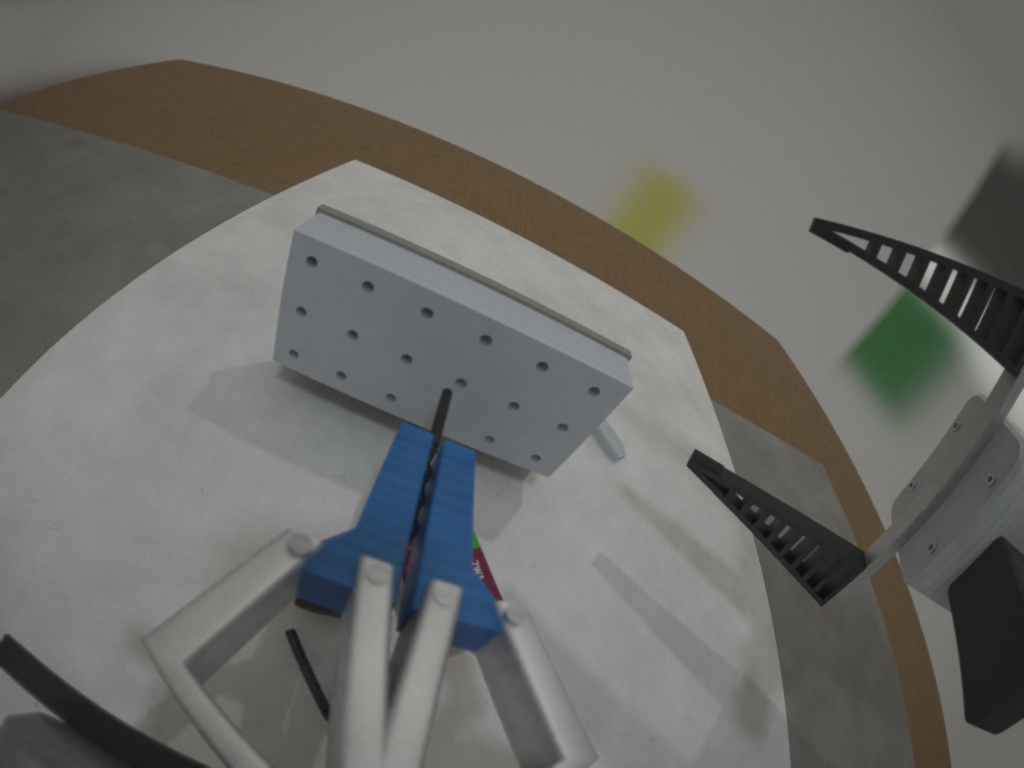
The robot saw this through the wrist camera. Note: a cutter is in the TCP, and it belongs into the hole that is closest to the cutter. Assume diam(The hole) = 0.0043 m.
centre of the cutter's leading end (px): (447, 391)
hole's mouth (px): (461, 383)
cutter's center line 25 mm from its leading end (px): (433, 442)
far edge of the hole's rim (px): (459, 387)
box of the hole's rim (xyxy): [455, 378, 467, 388]
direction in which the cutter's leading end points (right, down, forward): [0.04, -0.58, 0.82]
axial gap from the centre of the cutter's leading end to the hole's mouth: 6.2 mm
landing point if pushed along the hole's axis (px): (451, 380)
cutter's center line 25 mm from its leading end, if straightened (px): (431, 446)
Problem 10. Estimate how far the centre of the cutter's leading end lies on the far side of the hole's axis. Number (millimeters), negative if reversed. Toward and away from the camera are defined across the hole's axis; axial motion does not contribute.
0.0
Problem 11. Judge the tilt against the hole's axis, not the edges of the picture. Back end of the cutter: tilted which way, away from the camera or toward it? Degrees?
Toward the camera, 5°
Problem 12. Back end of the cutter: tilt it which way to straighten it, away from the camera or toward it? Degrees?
Away from the camera, 5°
